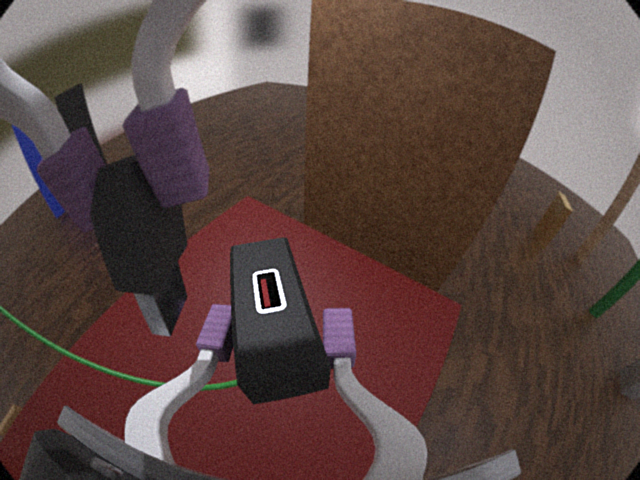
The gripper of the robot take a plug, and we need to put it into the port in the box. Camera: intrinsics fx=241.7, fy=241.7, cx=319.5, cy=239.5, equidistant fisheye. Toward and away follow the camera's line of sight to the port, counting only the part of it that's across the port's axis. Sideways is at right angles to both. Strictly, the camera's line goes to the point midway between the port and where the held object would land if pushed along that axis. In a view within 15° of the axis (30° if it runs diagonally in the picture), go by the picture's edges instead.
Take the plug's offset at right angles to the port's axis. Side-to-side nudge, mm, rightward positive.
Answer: 23.6 mm

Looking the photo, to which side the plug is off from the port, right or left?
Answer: Left

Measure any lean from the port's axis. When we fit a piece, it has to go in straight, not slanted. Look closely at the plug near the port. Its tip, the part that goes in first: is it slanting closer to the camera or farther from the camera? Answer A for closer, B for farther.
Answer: A

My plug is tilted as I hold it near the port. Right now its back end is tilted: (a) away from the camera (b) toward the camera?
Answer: a

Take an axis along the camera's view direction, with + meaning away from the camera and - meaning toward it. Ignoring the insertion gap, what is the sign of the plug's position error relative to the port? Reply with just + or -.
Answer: -

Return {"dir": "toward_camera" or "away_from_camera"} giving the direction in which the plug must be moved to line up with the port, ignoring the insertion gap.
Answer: {"dir": "away_from_camera"}

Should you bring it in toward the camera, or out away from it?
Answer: Out away from it

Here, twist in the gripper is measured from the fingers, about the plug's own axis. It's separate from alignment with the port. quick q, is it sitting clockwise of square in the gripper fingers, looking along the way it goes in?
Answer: yes

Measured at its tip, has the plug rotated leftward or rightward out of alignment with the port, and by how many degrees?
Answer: Leftward, 8.4°

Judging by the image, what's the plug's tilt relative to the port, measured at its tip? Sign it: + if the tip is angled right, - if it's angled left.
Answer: -8.4°

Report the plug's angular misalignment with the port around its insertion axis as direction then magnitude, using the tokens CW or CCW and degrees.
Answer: CW 9.9

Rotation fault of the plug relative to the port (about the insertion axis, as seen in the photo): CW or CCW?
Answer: CW
